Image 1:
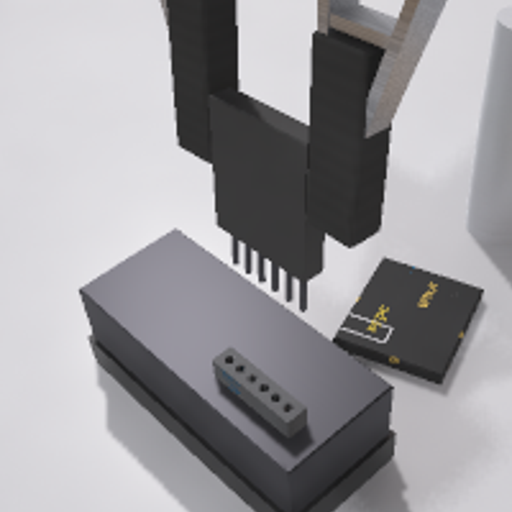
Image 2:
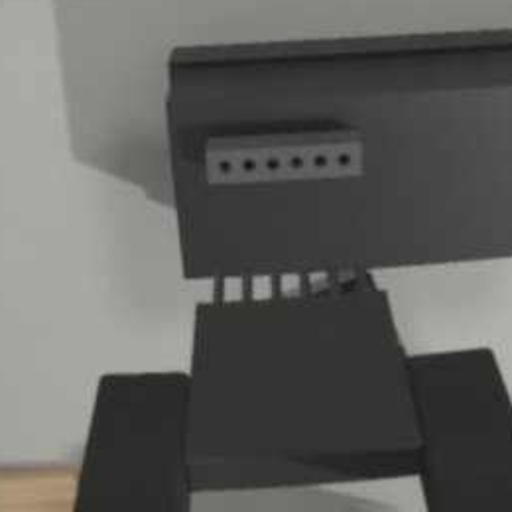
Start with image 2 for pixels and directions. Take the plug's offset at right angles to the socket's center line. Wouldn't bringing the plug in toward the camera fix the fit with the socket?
Yes

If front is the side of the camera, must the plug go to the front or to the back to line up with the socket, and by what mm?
To the front, 4.7 mm.

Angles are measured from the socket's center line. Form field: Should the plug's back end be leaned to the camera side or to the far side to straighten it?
The back end should be leaned 4° to the camera side.

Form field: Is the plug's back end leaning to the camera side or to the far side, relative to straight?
The back end leans 4° to the far side.

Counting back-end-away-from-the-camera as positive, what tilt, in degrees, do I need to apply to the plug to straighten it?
-4 degrees
